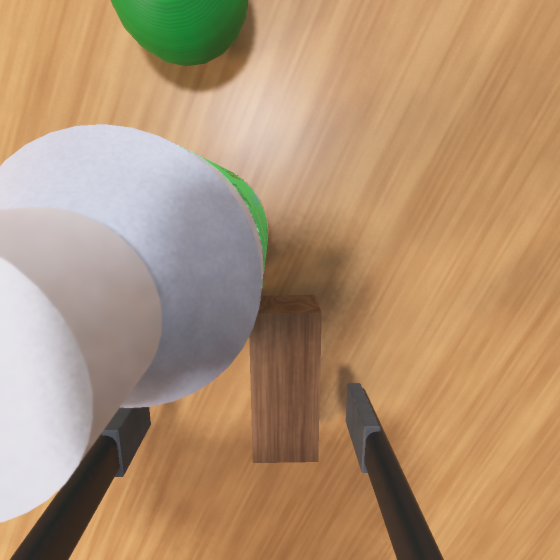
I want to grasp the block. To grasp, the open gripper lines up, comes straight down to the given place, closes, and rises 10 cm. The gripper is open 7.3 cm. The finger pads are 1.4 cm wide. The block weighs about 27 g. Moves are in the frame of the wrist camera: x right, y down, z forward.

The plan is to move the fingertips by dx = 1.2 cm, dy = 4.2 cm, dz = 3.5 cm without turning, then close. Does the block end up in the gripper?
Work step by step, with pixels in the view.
Open fingertips: [202, 467] and [357, 465]
Their height above the table: 1.1 cm
Way in: clear.
Between the pads: nothing. They close 0.7 cm to the side of it.
Answer: No.

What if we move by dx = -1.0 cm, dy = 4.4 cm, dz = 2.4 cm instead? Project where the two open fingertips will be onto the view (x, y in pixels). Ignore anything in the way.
[147, 487] and [314, 485]
